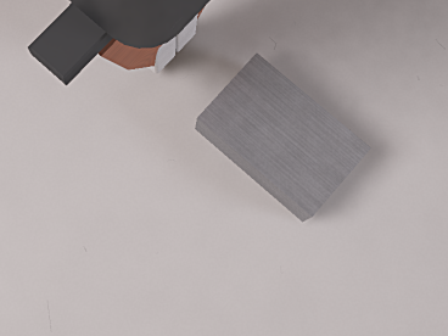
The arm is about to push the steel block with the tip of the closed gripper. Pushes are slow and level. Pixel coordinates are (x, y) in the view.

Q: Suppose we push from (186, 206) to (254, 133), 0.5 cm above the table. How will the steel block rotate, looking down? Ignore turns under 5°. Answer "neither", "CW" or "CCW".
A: CW
